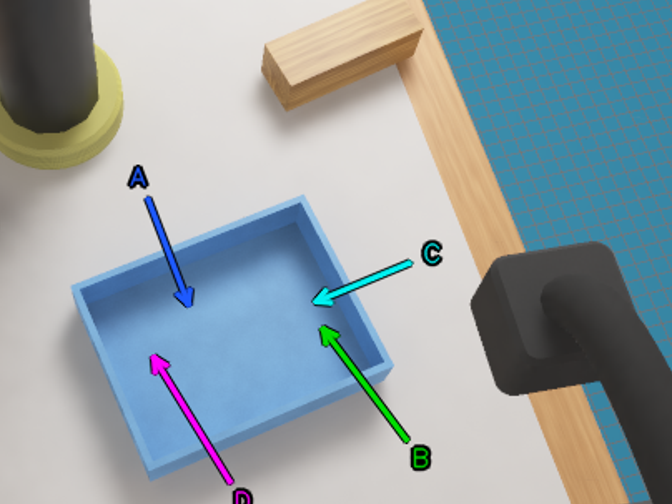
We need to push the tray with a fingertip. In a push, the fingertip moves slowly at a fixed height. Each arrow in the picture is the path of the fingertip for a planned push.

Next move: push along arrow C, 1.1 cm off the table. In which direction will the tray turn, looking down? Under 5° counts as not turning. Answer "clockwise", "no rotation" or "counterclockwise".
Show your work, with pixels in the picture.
The push goes from (409, 263) to (316, 301).
In the picture, it goes mostly left.
The center of mass is at (228, 337).
The push's line passes through the center of mass.
Pushing left, through the center of mass, slides it with almost no turn.
Answer: no rotation
